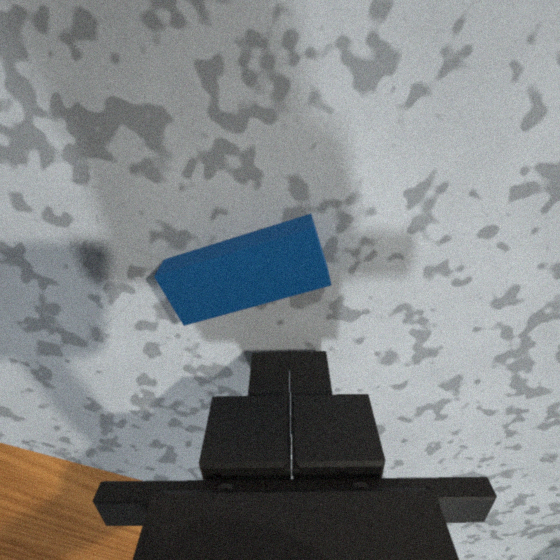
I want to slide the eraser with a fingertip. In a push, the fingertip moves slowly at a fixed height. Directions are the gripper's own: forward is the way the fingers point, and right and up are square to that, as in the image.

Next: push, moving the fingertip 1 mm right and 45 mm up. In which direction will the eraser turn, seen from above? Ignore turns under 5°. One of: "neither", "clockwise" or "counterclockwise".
counterclockwise
